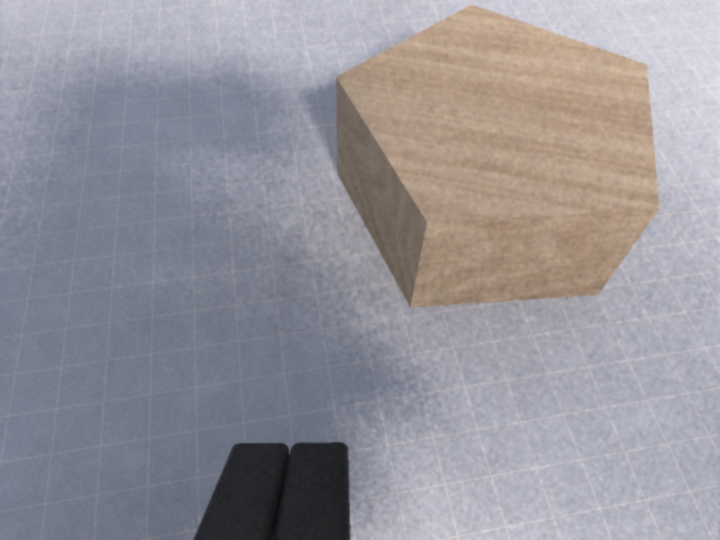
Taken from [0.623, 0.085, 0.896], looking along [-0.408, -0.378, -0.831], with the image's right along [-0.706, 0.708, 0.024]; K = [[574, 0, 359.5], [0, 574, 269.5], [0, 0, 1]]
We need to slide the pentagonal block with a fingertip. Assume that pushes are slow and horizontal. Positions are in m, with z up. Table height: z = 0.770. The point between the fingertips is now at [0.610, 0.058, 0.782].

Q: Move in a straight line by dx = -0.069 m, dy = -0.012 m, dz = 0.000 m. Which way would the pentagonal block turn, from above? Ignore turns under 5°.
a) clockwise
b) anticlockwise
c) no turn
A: c
